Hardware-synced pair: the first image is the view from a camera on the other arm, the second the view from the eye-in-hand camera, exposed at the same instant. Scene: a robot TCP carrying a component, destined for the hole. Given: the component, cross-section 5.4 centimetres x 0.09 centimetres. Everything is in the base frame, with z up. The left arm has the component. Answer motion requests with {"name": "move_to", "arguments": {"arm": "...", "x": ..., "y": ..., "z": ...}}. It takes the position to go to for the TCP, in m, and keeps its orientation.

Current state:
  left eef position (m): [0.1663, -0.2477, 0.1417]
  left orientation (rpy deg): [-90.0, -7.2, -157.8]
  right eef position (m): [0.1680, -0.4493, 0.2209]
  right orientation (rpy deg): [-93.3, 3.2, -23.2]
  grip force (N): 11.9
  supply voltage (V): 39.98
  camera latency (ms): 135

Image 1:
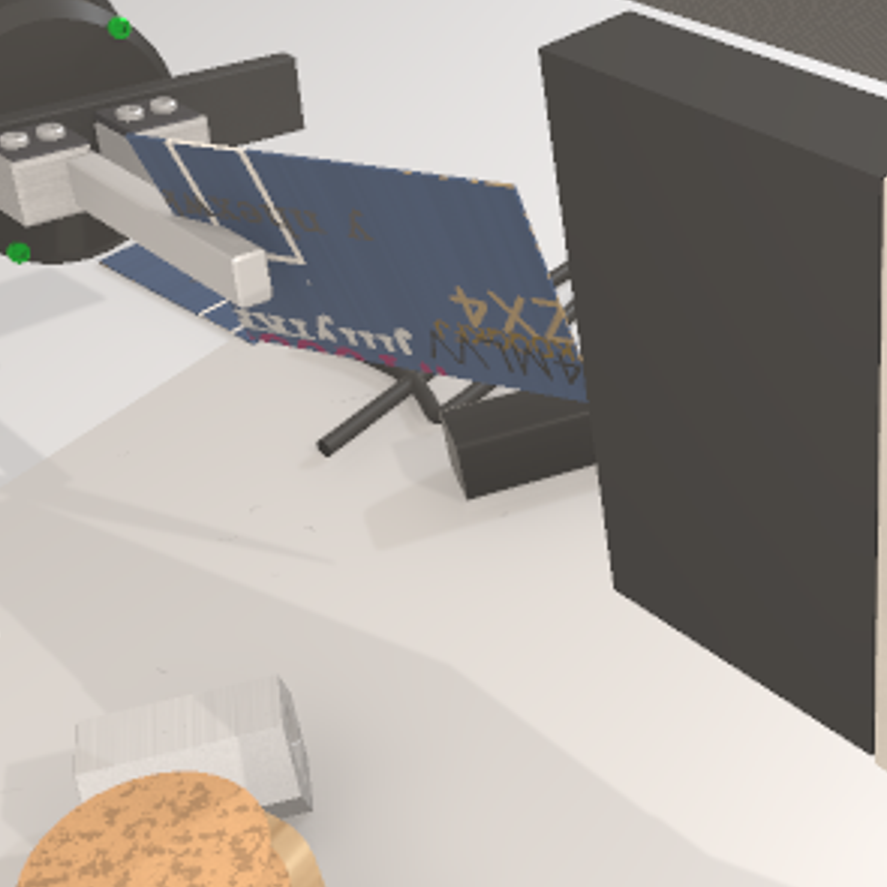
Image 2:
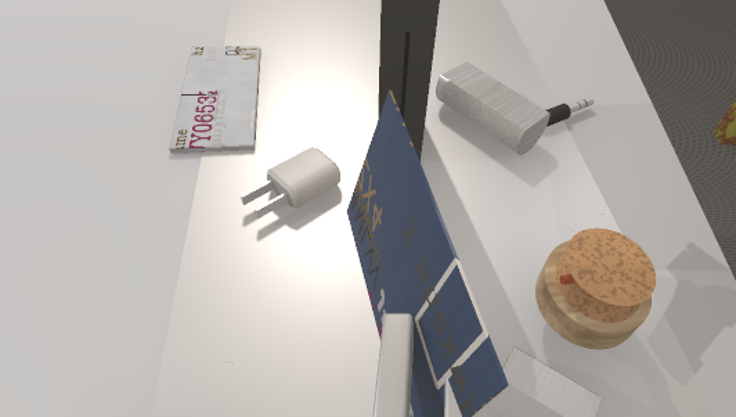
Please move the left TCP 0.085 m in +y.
{"name": "move_to", "arguments": {"arm": "left", "x": 0.1663, "y": -0.1627, "z": 0.1417}}
